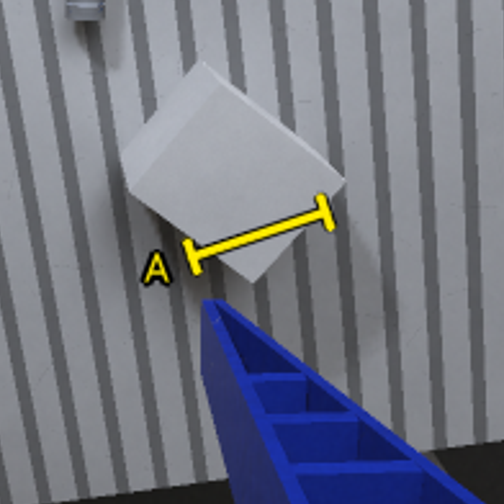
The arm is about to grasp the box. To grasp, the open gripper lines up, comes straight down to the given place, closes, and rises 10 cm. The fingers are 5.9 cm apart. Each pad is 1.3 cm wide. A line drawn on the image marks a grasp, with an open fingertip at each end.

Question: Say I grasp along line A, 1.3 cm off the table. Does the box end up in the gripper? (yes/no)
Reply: no
